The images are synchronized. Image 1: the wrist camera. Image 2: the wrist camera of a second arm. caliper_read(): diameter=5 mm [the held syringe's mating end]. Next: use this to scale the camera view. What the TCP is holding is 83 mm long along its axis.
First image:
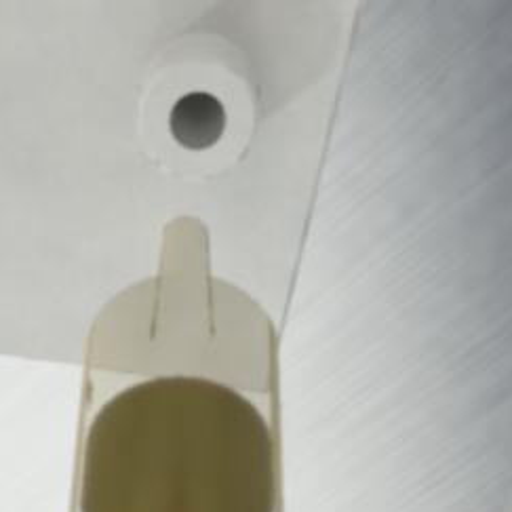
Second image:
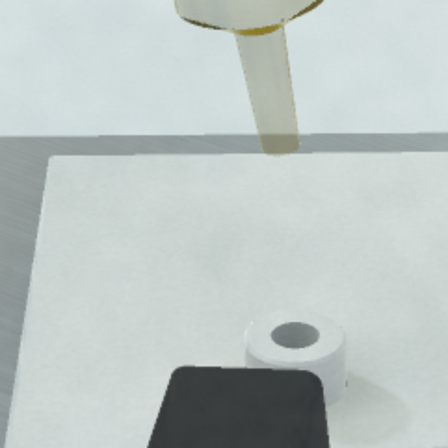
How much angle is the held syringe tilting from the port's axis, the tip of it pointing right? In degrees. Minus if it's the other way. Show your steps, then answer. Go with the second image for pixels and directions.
Tip at [280, 146]
10 mm back along its center line: [264, 56]
If it were straight, that would be at [278, 54]
The difference has a component of 14.0 px left
At about 10.09 px/mm, that's 14.0 / 10.09 = 1.4 mm
Its back end leans asin(1.4 / 10) = 8° that way, so its tip points right
Answer: +8

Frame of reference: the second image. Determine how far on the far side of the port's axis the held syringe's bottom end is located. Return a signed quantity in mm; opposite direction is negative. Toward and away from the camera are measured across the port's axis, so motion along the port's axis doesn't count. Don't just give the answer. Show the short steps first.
The second image: tip at [280, 146], port at [295, 335]
The first image: tip at [185, 236], port at [197, 121]
Let g be the gap along the axis, d the offset away from the second image's camera, and s the offset to the right in the second image
s ≈ -1.0 mm
In the second image it looks 19.6 mm out along the axis: 0.84 g + 0.54 d = 19.6
In the first image it looks -0.6 mm across the axis (right is positive): -0.99 d + 0.16 s = -0.6
Solving: g = 23.0 mm, d = 0.4 mm
Answer: +0.4

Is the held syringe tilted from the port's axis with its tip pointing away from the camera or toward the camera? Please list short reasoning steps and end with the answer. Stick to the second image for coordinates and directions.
If it were straight, the held syringe would be seen about 64° from end-on
It's seen about 63° from end-on
Its back end leans 64 - 63 = 1° toward the camera, so its tip points away from the camera
Answer: Away
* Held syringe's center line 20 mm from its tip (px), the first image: [180, 388]
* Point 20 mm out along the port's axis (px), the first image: [194, 211]
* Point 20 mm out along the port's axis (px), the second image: [291, 174]
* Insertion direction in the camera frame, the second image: [-0.06, 0.76, 0.65]
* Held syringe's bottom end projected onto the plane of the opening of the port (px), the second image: [286, 333]
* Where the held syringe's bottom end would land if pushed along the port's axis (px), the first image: [190, 130]

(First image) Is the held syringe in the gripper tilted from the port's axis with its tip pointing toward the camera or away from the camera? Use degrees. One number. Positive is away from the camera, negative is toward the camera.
-8

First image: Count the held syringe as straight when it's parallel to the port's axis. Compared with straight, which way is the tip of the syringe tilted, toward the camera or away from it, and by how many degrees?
Toward the camera, 8°
